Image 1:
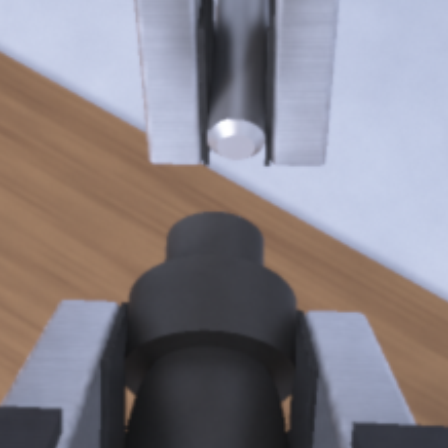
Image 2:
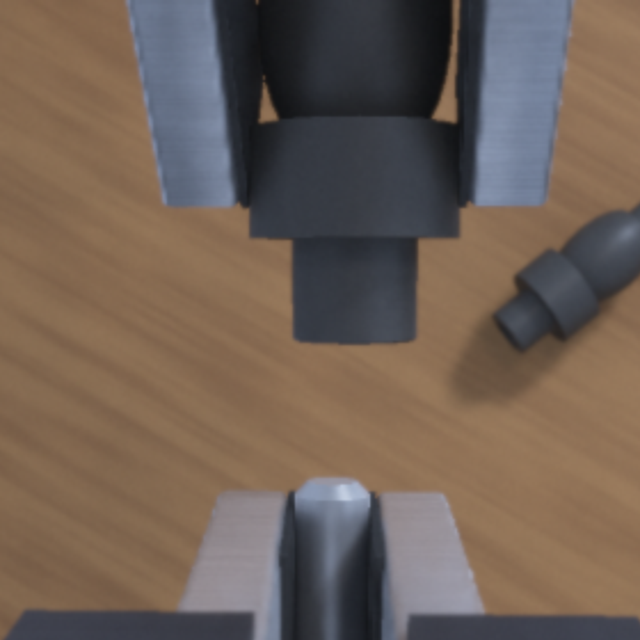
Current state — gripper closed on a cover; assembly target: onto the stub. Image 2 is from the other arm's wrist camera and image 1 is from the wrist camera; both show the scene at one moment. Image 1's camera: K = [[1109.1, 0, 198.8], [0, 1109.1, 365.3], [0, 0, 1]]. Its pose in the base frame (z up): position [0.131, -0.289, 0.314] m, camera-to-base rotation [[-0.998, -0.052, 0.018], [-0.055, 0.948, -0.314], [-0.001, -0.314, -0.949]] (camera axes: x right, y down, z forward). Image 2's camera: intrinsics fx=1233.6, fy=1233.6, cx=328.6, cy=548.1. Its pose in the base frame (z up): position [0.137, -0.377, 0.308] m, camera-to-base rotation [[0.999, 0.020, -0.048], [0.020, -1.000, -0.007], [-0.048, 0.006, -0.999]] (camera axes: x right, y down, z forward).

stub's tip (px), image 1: [235, 147]
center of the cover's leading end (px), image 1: [215, 241]
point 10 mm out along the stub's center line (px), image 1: [233, 201]
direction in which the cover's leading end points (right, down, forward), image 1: [0.04, -0.85, 0.52]
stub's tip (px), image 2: [332, 481]
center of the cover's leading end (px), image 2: [354, 340]
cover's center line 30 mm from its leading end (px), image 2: [355, 53]
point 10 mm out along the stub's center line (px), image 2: [333, 391]
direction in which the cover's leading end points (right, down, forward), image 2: [0.00, 0.97, 0.23]
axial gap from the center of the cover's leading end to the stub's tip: 15 mm
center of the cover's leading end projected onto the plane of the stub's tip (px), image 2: [352, 478]
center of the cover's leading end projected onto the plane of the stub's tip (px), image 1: [220, 157]
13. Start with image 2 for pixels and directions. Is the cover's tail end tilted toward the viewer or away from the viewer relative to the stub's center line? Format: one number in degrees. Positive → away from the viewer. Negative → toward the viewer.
-1
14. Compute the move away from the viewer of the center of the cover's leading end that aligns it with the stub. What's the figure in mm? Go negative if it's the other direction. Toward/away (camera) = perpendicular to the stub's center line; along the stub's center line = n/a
-2
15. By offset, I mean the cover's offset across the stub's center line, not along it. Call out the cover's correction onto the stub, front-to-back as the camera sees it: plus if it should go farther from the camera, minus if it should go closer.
-2 mm
